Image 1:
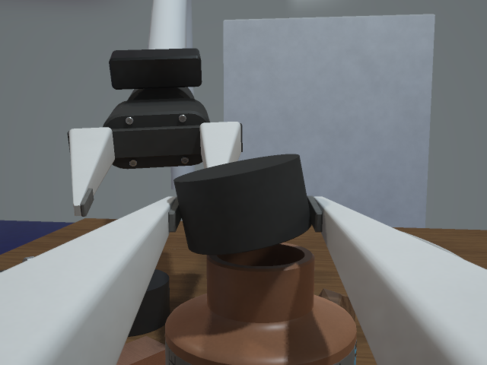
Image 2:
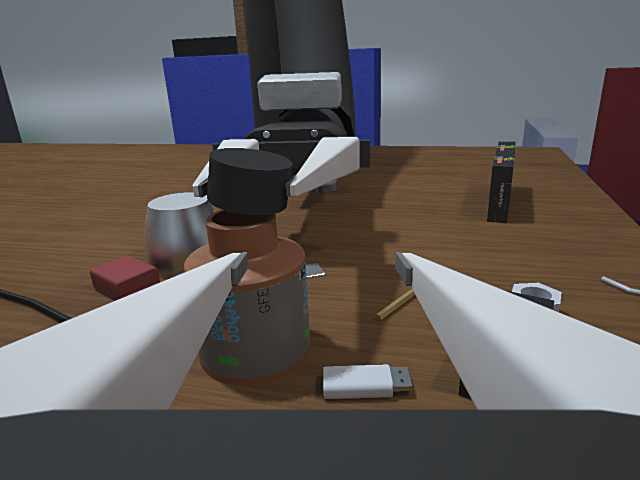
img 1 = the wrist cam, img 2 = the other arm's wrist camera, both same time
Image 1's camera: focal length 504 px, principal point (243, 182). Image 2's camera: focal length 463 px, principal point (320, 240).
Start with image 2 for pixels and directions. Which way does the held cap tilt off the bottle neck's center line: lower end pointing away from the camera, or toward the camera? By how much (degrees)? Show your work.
If it were straight, the held cap would be seen about 73° from end-on
It's seen about 71° from end-on
Its tail end leans 73 - 71 = 2° toward the camera, so its lower end points away from the camera
Final answer: 2° away
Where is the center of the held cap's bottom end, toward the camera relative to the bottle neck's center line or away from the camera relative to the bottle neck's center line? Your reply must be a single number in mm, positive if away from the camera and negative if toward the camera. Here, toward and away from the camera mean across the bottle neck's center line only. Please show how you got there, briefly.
Image 2: lower end at (247, 201), bottle neck at (240, 216)
Image 1: lower end at (249, 234), bottle neck at (260, 253)
Let g be the gap along the axis, d the offset away from image 2's camera, and s the offset to the right in image 2
s ≈ 4.1 mm
In image 2 it looks 6.9 mm out along the axis: 0.95 g + 0.32 d = 6.9
In image 1 it looks 5.7 mm out along the axis: 0.96 g - 0.25 d - 0.09 s = 5.7
Solving: g = 6.7 mm, d = 1.6 mm
Final answer: 1.6
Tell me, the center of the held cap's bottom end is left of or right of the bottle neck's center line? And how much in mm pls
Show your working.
Lower end at (247, 201), bottle neck at (240, 216)
Gap along the axis ≈ 6.7 mm
Pushed straight on, it lands at (248, 214)
Its miss has a component of 8.5 px right
Scale that way ≈ 2.08 px/mm
Offset = 8.5 / 2.08 = 4.1 mm
Final answer: 4.1 mm right
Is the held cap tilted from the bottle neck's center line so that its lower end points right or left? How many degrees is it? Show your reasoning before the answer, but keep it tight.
Lower end at (247, 201)
20 mm back along its center line: (251, 160)
If it were straight, that would be at (243, 160)
The difference has a component of 8.0 px right
At about 2.16 px/mm, that's 8.0 / 2.16 = 3.7 mm
Its tail end leans asin(3.7 / 20) = 11° that way, so its lower end points left
Final answer: 11° left
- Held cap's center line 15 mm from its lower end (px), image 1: (240, 186)
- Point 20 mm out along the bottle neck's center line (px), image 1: (260, 190)
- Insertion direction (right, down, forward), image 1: [0.00, 0.99, 0.13]
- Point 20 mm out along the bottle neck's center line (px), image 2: (236, 175)
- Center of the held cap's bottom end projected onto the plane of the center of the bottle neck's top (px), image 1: (249, 256)
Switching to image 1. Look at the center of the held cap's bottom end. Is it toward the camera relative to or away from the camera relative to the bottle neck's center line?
Toward
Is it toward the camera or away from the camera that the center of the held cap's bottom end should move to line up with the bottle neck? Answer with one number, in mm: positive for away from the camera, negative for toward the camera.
3.0
